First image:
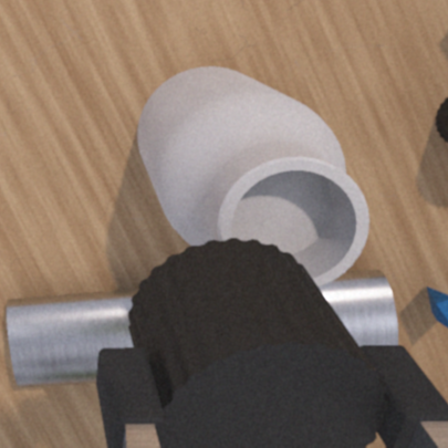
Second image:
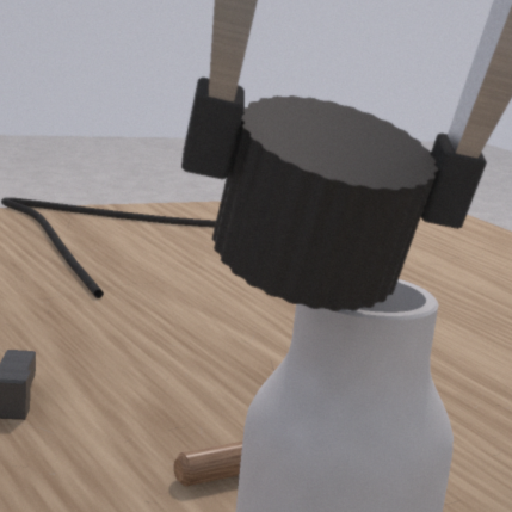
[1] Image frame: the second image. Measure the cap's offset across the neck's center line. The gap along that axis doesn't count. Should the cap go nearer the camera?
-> No
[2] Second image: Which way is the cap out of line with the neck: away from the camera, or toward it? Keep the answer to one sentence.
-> It is out of line toward the camera.
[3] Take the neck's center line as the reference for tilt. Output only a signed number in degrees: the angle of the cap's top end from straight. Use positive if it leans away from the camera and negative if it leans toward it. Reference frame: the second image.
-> -13
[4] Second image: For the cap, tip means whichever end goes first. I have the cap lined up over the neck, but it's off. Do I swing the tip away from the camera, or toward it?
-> Toward the camera.
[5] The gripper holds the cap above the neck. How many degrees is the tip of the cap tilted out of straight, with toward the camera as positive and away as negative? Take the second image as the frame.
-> -13°
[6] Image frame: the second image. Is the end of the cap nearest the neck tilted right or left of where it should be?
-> left
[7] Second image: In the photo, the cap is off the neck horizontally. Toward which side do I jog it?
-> The right side
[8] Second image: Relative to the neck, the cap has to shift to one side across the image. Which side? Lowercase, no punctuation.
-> right
